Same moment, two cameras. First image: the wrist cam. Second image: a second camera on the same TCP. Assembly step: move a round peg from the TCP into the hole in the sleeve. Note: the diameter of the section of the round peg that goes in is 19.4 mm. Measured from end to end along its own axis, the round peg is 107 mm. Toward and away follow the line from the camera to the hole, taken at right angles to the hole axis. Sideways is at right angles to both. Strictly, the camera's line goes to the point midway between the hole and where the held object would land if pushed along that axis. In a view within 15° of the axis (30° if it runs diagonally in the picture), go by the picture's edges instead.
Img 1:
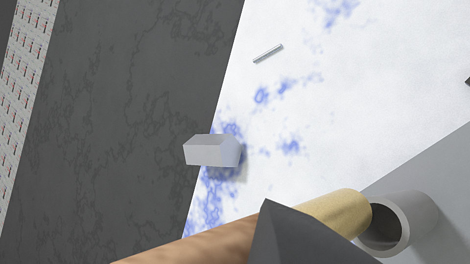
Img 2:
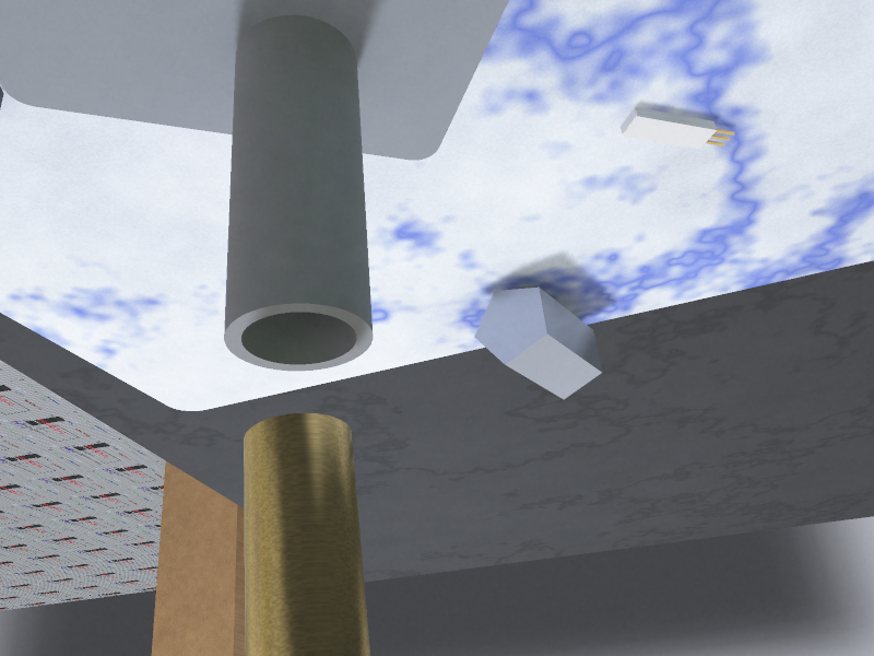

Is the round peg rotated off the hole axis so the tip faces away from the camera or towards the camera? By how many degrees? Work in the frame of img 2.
away, 5°
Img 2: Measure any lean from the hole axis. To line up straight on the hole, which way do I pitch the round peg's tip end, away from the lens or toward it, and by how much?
Toward the lens, 5°
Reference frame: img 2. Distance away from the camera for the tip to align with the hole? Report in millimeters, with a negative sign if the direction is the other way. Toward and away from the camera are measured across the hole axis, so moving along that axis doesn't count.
-10
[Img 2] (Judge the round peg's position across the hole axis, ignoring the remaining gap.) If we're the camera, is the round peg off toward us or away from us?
away from us
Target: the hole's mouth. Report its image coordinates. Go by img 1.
[376, 226]
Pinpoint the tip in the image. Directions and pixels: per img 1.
[348, 211]
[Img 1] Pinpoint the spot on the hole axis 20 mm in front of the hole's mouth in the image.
[360, 233]
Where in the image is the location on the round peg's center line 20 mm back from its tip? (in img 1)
[329, 221]
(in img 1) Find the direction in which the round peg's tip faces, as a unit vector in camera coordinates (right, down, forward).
[0.62, 0.00, 0.79]
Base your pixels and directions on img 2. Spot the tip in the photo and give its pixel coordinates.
[298, 437]
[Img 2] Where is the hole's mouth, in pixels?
[299, 339]
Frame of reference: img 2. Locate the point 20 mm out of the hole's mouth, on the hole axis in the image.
[300, 445]
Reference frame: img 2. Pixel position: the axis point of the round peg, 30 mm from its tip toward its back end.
[306, 605]
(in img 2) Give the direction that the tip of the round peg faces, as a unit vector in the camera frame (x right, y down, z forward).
[-0.14, -0.83, 0.53]
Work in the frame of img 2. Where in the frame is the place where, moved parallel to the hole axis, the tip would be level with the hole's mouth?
[297, 364]
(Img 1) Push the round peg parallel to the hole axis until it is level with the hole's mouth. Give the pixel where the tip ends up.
[360, 207]
